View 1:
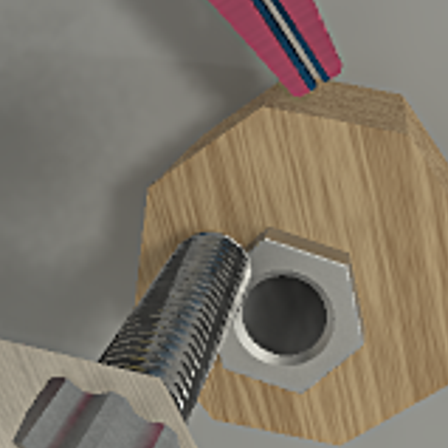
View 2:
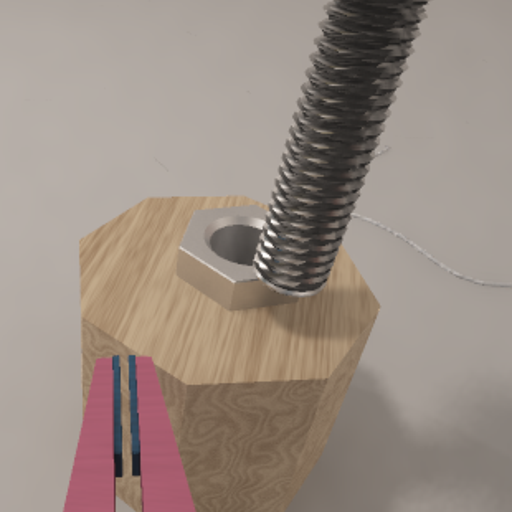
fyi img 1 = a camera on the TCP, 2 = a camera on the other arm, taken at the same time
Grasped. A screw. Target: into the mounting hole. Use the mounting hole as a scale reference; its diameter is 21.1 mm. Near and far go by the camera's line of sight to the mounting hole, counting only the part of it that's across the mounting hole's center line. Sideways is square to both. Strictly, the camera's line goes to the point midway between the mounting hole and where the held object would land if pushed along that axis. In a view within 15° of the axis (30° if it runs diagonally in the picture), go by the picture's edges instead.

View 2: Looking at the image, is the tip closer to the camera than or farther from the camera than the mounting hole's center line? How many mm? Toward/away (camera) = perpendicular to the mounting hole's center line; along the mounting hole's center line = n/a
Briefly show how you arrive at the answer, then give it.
View 2: tip at (288, 275), mounting hole at (246, 239)
View 1: tip at (212, 268), mounting hole at (283, 319)
Let g be the gap along the axis, d the offset away from view 2's camera, and s the offset to the right in view 2
s ≈ 13.4 mm
In view 2 it looks -7.3 mm out along the axis: 0.82 g + 0.57 d - 0.03 s = -7.3
In view 1 it looks -6.9 mm out along the axis: 0.38 g + 0.82 d + 0.43 s = -6.9
Solving: g = 3.4 mm, d = -17.0 mm
Answer: 17.0 mm closer
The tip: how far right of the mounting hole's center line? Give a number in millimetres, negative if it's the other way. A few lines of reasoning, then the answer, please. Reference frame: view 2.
Tip at (288, 275), mounting hole at (246, 239)
Gap along the axis ≈ 3.2 mm
Pushed straight in, it lands at (286, 284)
Its miss has a component of 48.5 px right
Scale that way ≈ 3.63 px/mm
Offset = 48.5 / 3.63 = 13.4 mm
Answer: 13.4
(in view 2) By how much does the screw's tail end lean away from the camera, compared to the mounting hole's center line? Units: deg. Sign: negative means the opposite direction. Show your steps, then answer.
Tip at (288, 275)
50 mm back along its center line: (347, 93)
If it were straight, that would be at (335, 94)
The difference has a component of 3.8 px farther from the camera
At about 1.68 px/mm, that's 3.8 / 1.68 = 2.3 mm
Its tail end leans asin(2.3 / 50) = 3° that way, so its tip points closer to the camera
Answer: 3
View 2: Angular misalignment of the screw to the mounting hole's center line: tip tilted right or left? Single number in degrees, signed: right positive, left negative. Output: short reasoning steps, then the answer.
Tip at (288, 275)
50 mm back along its center line: (347, 93)
If it were straight, that would be at (335, 94)
The difference has a component of 12.1 px right
At about 4.86 px/mm, that's 12.1 / 4.86 = 2.5 mm
Its tail end leans asin(2.5 / 50) = 3° that way, so its tip points left
Answer: -3
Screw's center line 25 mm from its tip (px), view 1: (188, 311)
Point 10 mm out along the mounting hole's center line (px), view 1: (278, 334)
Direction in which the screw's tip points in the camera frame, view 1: [0.19, -0.50, 0.84]
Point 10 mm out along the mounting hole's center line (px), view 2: (251, 211)
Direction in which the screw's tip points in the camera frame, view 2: [-0.10, 0.81, 0.58]
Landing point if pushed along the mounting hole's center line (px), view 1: (214, 264)
